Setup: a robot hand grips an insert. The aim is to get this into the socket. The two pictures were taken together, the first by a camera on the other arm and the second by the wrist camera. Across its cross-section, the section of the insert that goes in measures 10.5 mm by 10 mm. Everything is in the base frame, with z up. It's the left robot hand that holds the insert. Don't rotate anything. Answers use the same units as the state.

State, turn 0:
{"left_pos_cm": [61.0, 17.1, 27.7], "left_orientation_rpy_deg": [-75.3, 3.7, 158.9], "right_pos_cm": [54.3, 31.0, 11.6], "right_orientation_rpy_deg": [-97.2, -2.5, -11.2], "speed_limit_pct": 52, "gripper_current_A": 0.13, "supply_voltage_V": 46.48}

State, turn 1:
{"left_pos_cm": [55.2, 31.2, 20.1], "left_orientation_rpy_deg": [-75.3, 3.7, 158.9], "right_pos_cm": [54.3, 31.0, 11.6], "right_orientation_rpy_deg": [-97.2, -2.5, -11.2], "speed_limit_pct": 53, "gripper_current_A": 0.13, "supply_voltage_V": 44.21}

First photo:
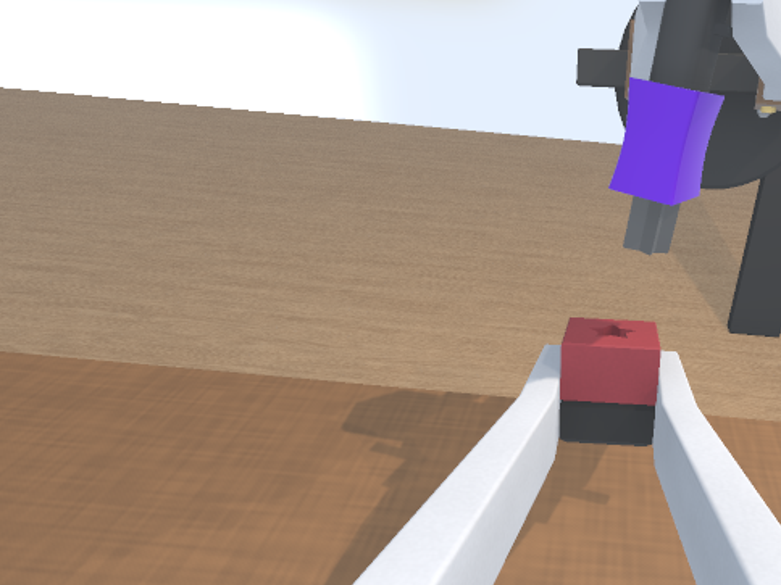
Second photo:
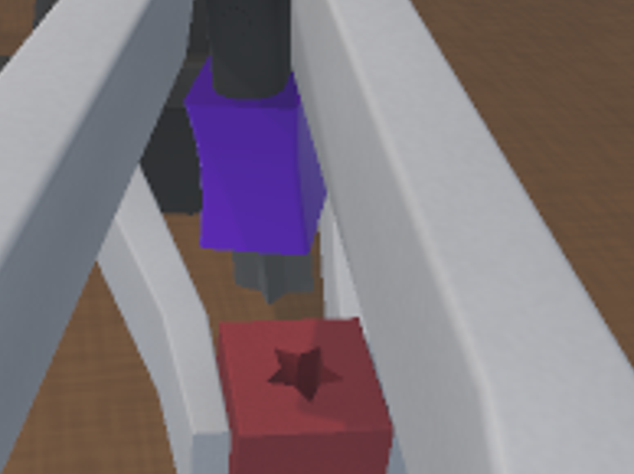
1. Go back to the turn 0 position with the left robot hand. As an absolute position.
[61.0, 17.1, 27.7]

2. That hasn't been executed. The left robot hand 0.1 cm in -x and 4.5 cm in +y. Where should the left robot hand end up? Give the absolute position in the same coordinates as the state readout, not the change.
[55.1, 35.7, 20.1]
